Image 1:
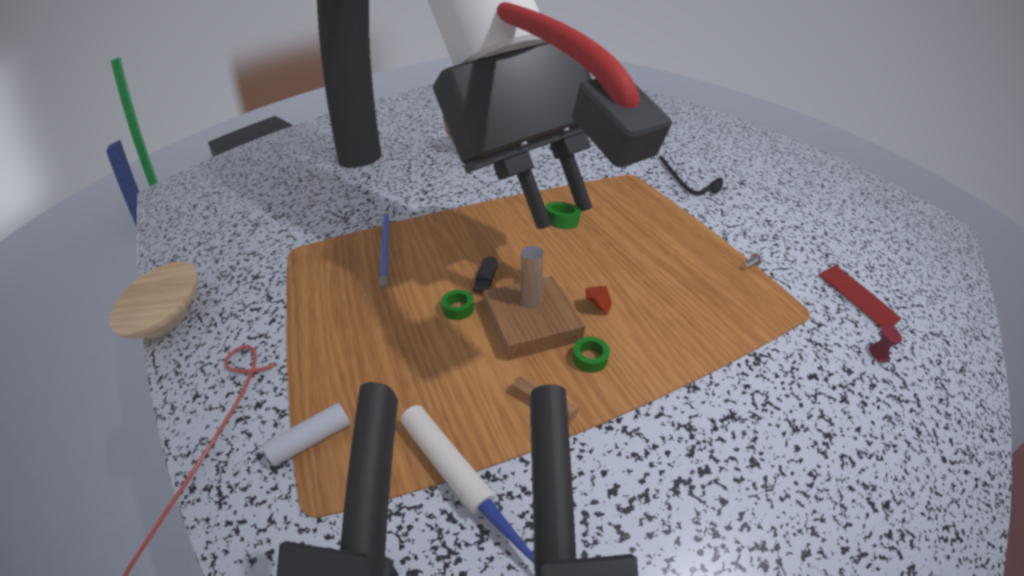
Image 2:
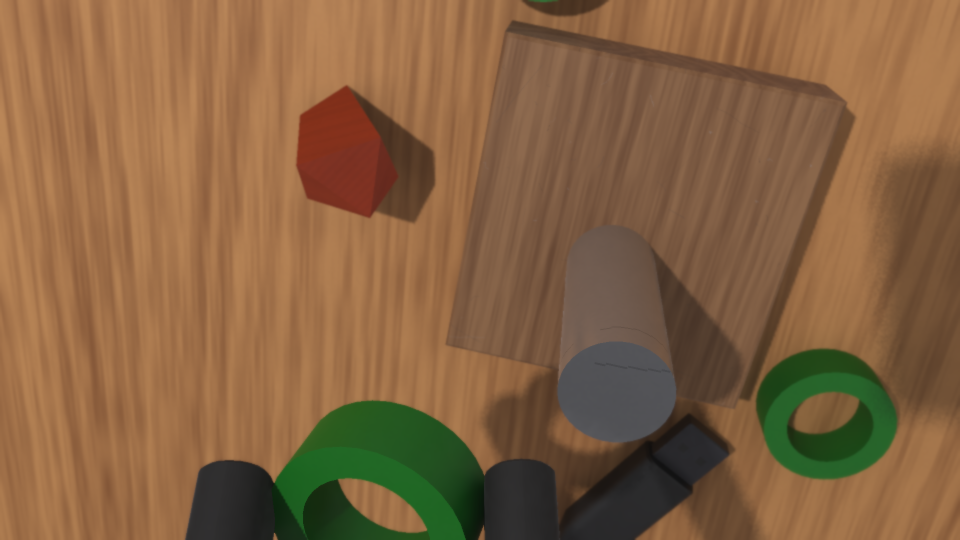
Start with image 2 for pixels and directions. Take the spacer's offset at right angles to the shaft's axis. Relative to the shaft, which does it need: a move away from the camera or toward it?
toward

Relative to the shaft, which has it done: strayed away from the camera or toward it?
away

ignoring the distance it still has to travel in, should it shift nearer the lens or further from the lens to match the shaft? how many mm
nearer the lens, 12 mm

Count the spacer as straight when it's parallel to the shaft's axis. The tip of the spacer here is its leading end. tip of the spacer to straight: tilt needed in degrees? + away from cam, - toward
+3°

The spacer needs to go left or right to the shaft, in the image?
Right

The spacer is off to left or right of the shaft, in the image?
Left

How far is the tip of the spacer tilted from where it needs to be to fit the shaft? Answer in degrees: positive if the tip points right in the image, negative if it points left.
+8°

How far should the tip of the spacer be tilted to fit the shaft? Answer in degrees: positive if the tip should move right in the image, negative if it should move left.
-8°

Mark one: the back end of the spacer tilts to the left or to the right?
left
